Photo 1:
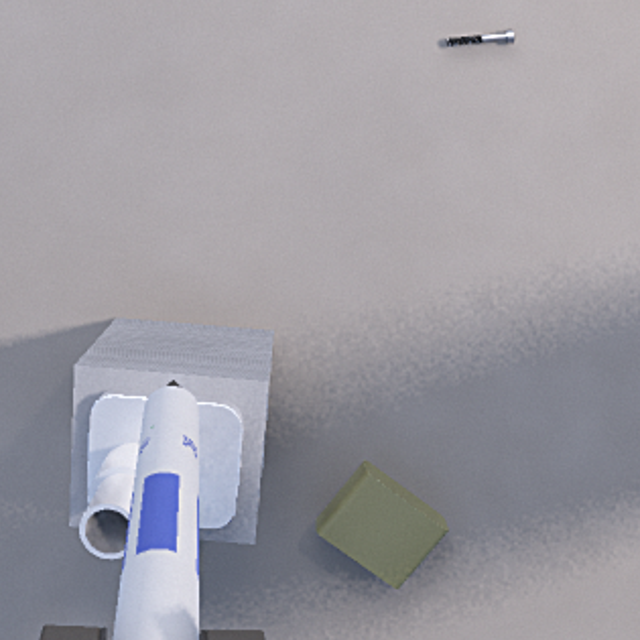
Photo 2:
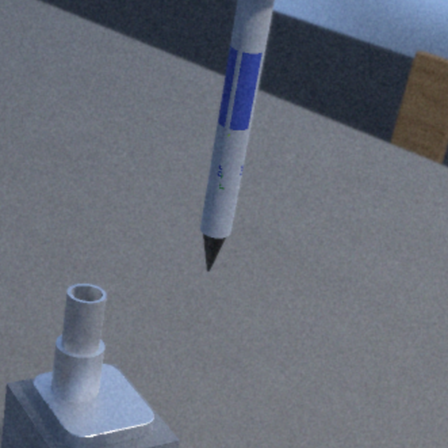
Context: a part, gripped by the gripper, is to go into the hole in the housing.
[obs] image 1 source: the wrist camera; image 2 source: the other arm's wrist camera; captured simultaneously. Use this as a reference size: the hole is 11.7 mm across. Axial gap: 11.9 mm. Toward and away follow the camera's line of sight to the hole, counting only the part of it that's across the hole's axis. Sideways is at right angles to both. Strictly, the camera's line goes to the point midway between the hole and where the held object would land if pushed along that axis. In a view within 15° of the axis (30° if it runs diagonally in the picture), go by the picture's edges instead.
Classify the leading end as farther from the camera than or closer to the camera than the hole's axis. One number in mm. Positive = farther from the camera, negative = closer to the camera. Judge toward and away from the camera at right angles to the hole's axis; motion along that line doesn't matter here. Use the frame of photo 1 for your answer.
-44.0

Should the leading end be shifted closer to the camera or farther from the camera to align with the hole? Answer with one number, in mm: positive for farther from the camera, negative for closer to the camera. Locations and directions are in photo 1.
44.0

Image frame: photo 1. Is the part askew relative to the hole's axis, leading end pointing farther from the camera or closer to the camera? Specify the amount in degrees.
closer, 3°

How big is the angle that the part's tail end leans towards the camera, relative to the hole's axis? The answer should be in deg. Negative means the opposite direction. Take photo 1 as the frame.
-3

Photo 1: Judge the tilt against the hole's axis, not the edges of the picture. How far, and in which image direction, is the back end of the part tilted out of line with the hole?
7° to the right

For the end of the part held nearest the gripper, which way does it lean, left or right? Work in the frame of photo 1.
right
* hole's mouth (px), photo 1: [108, 531]
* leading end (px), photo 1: [173, 382]
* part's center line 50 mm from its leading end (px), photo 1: [166, 478]
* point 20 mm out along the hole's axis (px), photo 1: [93, 565]
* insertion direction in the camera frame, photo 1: [0.07, -0.24, 0.97]
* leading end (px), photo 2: [208, 270]
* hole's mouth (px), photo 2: [86, 293]
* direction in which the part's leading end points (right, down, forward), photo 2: [-0.12, 0.81, 0.58]
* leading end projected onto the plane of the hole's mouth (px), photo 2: [202, 298]
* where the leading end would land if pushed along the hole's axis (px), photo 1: [179, 369]

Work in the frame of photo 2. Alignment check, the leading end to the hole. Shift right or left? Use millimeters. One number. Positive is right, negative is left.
-42.9

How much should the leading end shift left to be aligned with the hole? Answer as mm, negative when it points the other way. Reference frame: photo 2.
42.9

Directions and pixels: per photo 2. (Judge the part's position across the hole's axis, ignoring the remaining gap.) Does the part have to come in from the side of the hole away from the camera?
Yes

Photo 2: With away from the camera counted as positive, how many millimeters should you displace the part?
-10.1 mm
